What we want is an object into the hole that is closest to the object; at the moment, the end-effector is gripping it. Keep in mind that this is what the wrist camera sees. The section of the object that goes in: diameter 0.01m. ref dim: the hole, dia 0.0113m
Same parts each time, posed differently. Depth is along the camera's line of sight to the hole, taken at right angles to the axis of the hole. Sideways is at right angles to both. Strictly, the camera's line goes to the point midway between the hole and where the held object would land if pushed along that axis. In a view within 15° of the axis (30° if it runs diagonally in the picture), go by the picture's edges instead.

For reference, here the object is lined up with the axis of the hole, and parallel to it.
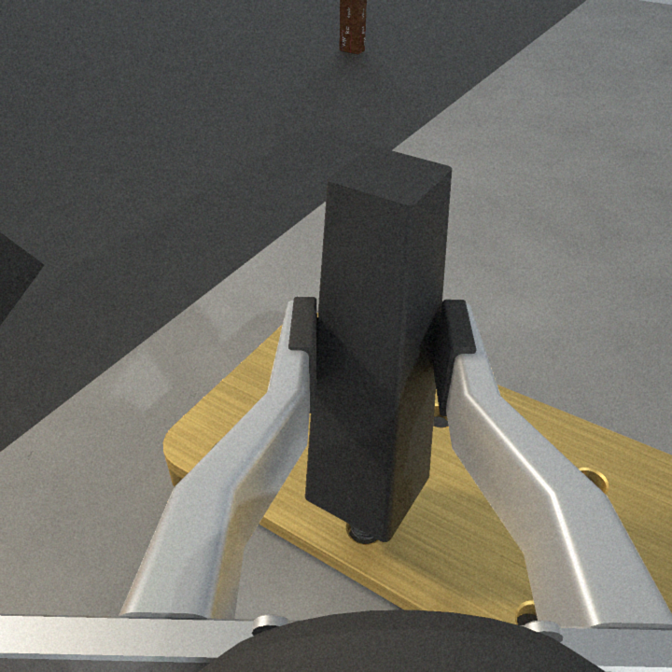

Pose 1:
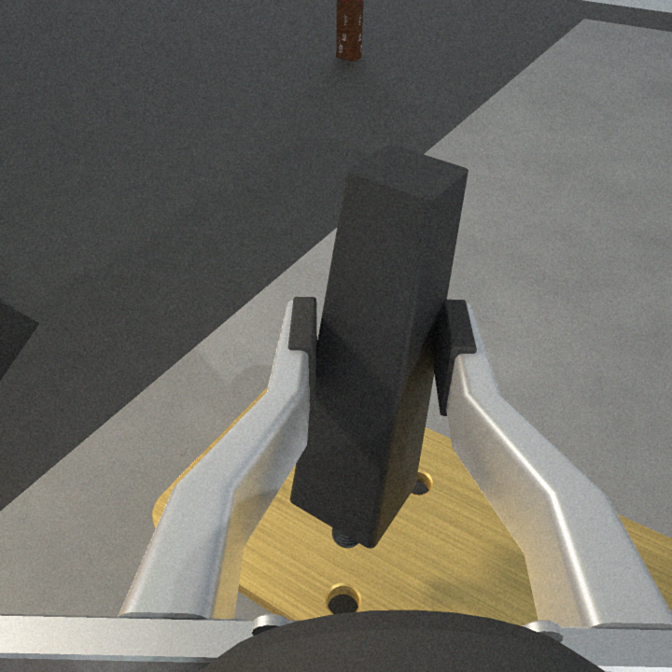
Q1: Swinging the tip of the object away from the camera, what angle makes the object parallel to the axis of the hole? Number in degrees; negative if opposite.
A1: 3

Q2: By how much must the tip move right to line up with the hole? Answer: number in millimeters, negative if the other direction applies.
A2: 0
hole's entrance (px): [343, 600]
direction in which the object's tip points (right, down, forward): [-0.09, 0.78, 0.62]

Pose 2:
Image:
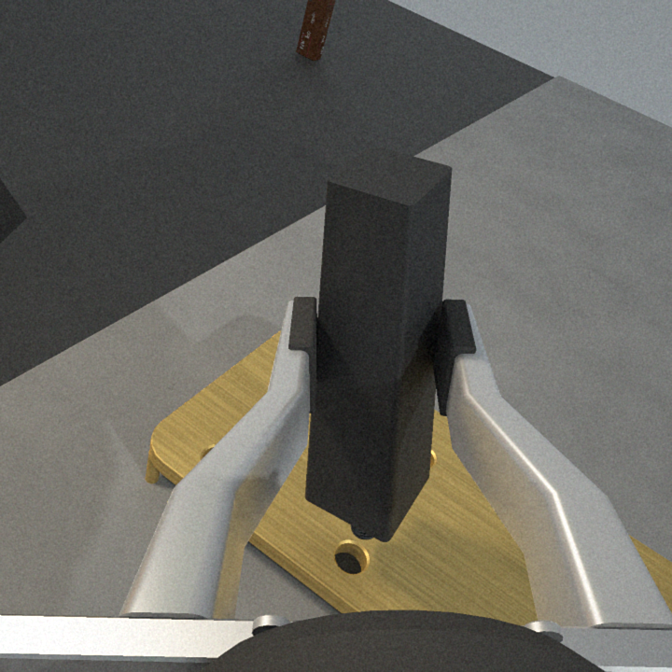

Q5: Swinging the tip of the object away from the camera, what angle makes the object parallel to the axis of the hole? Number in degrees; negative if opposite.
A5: -8
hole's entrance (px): [351, 557]
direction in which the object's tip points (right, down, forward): [-0.01, 0.75, 0.66]

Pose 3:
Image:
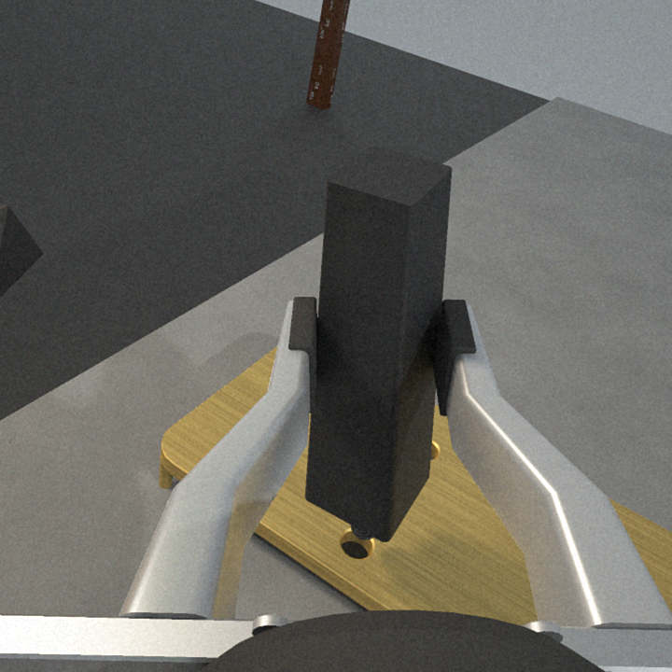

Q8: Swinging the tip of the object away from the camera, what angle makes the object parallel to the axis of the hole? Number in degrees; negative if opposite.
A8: -8
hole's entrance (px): [357, 543]
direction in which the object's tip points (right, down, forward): [-0.01, 0.75, 0.66]

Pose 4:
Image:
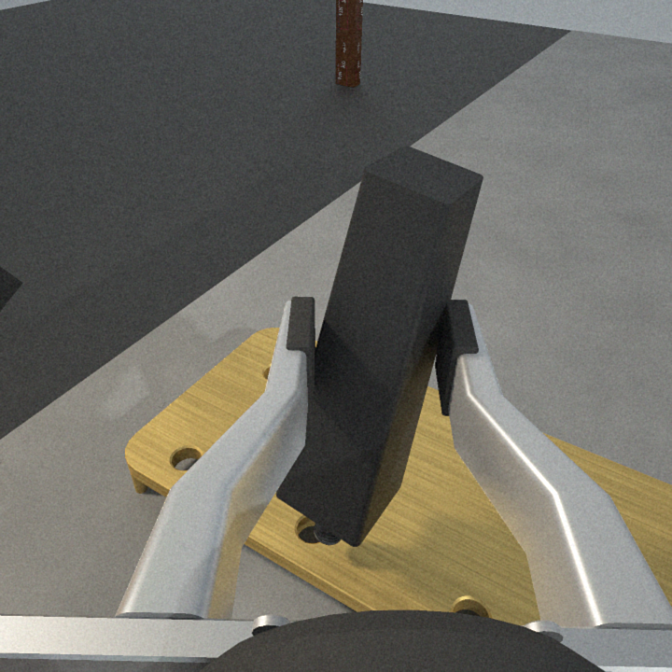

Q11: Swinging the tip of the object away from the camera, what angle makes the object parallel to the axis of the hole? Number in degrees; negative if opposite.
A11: -1

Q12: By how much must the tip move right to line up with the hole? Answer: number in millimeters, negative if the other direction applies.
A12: -5
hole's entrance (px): [313, 527]
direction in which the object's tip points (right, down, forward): [-0.16, 0.76, 0.62]

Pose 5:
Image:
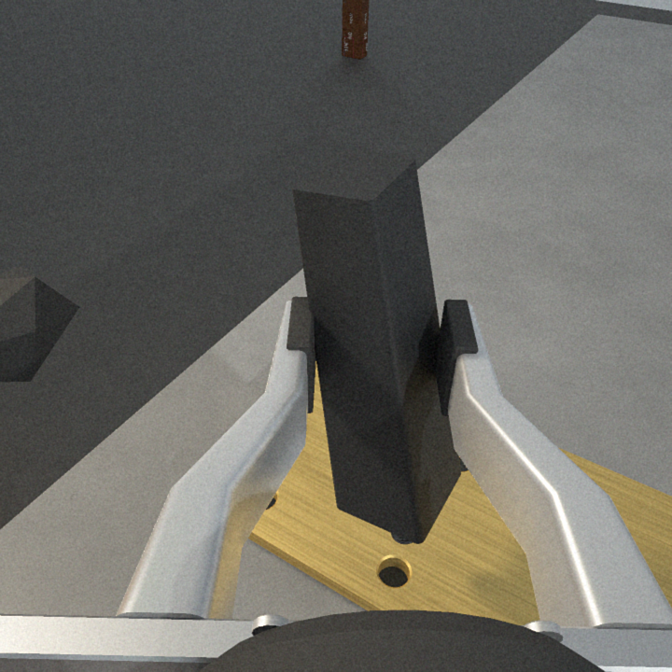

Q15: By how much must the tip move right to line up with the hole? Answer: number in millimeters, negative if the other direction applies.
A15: -2
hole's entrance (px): [394, 571]
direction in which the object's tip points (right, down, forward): [0.15, 0.76, 0.63]

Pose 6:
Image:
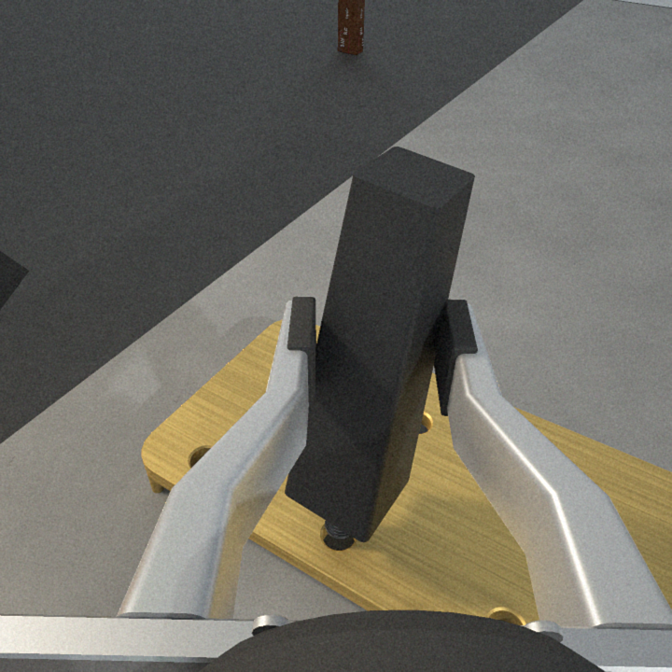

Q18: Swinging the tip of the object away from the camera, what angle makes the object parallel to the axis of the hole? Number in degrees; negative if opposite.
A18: 0

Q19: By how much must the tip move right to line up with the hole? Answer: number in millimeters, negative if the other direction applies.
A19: 0
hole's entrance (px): [339, 534]
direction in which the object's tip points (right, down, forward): [-0.12, 0.75, 0.65]

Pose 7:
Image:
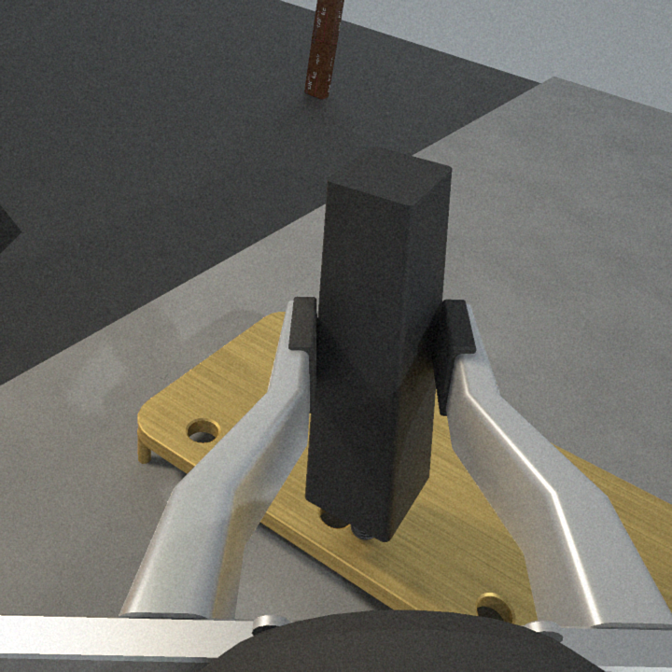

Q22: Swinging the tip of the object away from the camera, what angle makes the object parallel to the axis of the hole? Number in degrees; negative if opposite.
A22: -6

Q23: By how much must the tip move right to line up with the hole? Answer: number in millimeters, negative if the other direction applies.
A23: -11
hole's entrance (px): [336, 513]
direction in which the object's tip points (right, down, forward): [-0.01, 0.75, 0.66]
